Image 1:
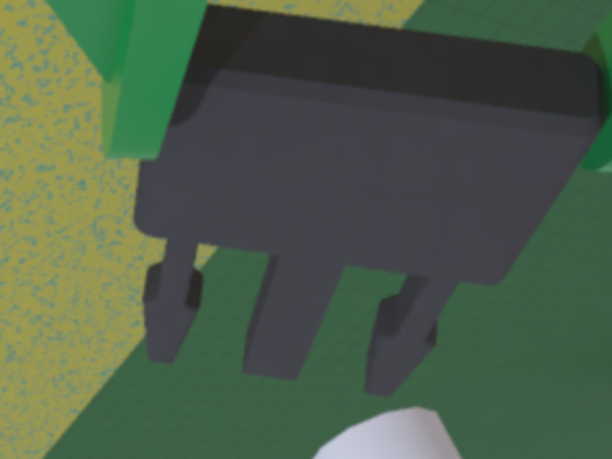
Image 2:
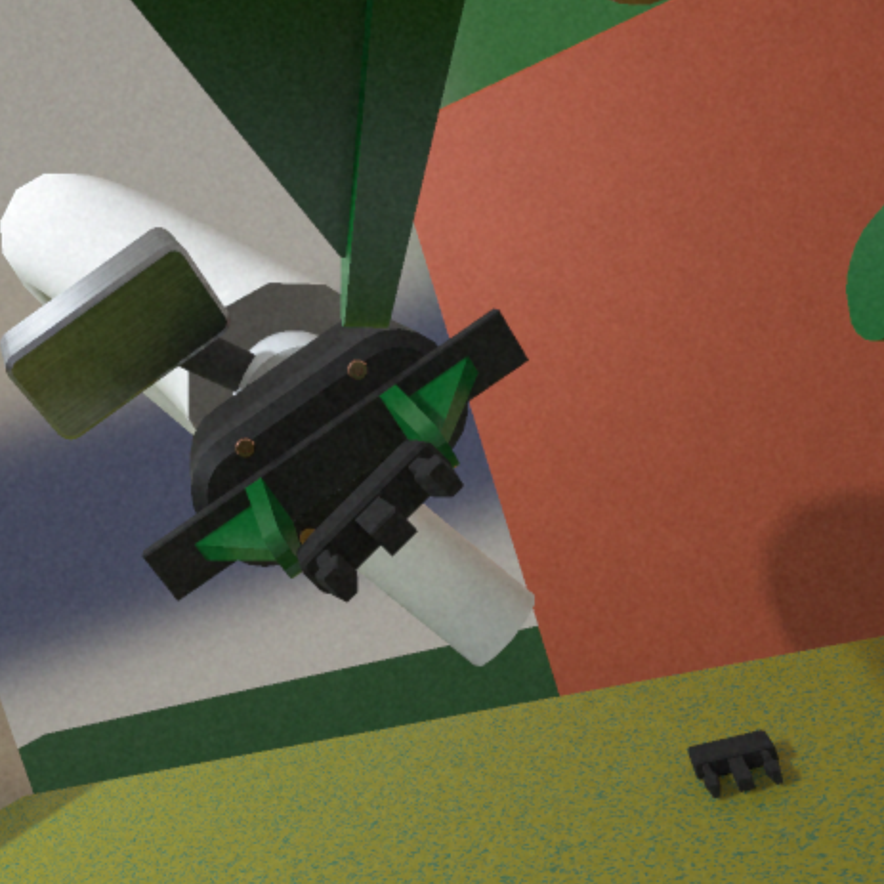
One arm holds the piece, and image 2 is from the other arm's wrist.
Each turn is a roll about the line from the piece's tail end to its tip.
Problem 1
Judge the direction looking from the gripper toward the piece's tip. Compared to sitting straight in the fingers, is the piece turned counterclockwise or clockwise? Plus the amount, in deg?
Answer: Clockwise, 10°
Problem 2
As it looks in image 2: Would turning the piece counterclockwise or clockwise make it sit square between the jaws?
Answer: Clockwise
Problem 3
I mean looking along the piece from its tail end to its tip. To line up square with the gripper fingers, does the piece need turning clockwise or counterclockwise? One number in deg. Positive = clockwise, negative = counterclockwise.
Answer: -10
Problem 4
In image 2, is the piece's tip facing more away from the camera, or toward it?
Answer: Toward
